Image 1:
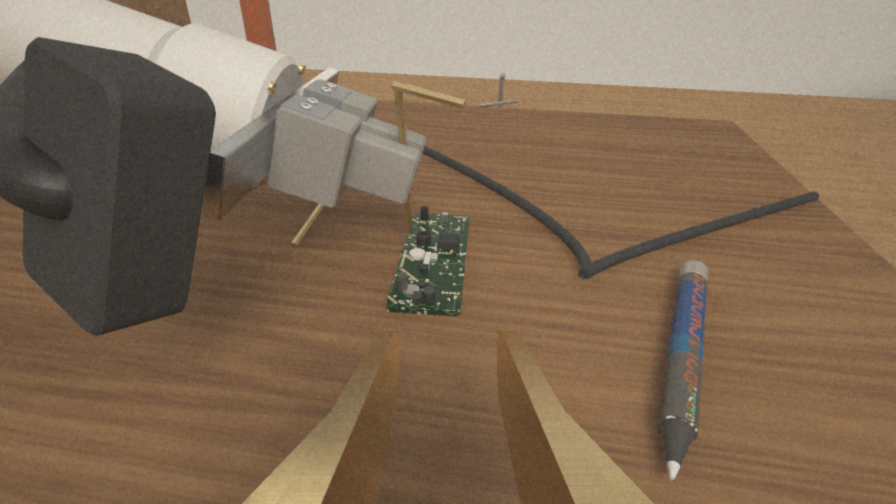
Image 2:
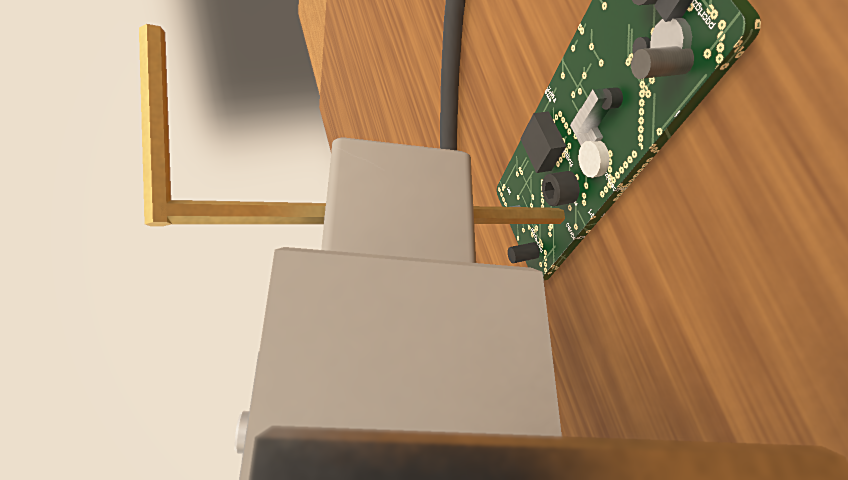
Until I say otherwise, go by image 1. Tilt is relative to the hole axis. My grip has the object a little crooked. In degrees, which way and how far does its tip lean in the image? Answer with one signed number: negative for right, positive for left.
-2°
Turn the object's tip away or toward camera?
toward
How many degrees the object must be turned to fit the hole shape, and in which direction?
22° counterclockwise
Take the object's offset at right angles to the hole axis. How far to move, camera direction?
0.7 mm toward the camera.
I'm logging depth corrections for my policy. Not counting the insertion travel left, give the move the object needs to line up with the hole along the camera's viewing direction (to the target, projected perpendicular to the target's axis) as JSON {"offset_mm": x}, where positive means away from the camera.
{"offset_mm": -0.7}
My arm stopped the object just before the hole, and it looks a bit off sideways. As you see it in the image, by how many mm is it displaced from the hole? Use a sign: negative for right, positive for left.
+7.0 mm
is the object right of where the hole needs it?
no
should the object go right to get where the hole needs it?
yes
